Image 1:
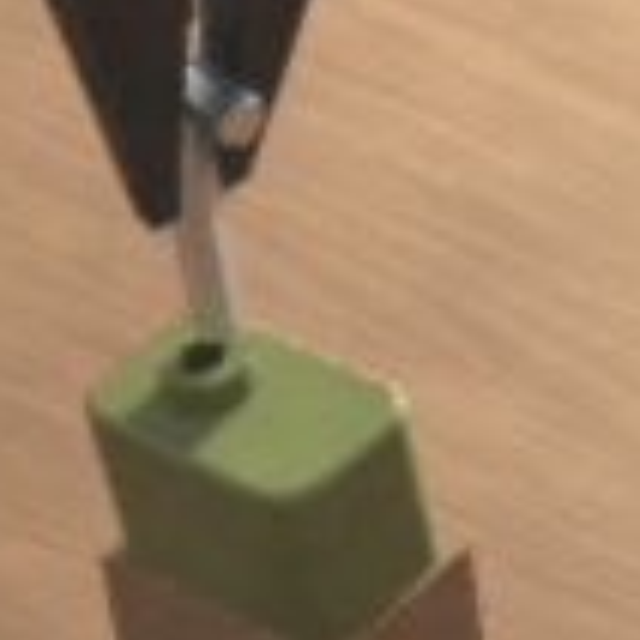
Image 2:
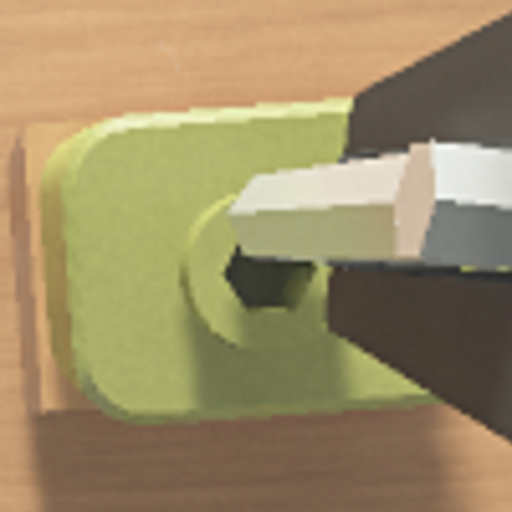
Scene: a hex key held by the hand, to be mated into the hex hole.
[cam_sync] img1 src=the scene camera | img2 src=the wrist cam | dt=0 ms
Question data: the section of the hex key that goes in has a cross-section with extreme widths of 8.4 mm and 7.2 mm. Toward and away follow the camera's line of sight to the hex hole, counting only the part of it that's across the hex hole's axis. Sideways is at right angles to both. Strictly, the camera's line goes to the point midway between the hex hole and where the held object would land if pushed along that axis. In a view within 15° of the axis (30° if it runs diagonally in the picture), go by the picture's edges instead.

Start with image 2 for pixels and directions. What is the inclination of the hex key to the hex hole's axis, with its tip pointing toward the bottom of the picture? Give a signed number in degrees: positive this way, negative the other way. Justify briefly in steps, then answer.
Tip at [271, 218]
50 mm back along its center line: [459, 208]
If it were straight, that would be at [412, 219]
The difference has a component of 10.3 px toward the top of the picture
At about 15.37 px/mm, that's 10.3 / 15.37 = 0.7 mm
Its rear end leans asin(0.7 / 50) = 1° that way, so its tip points toward the bottom of the picture
Final answer: +1
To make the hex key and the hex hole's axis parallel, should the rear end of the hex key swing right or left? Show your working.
Tip at [271, 218]
50 mm back along its center line: [459, 208]
If it were straight, that would be at [412, 219]
The difference has a component of 47.3 px right
At about 15.45 px/mm, that's 47.3 / 15.45 = 3.1 mm
Its rear end leans asin(3.1 / 50) = 4° that way, so its tip points left
Final answer: left
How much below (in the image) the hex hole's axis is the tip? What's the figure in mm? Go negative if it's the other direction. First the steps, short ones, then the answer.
Tip at [271, 218], hex hole at [270, 271]
Gap along the axis ≈ 2.2 mm
Pushed straight in, it lands at [266, 218]
Its miss has a component of 52.6 px toward the top of the picture
Scale that way ≈ 10.98 px/mm
Offset = 52.6 / 10.98 = 4.8 mm
Final answer: -4.8
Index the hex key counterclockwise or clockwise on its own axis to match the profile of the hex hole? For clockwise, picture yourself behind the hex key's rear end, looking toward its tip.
counterclockwise
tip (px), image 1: [220, 327]
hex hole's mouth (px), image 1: [201, 355]
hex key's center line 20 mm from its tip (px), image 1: [200, 232]
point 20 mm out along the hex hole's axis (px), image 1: [174, 259]
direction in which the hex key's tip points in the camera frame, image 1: [-0.03, 0.75, 0.66]
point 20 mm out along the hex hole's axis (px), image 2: [315, 278]
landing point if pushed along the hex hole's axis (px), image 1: [223, 337]
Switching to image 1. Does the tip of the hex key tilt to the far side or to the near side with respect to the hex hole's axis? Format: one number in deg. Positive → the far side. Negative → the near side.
+3
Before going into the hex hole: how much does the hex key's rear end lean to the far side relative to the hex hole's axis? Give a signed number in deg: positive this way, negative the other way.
-3
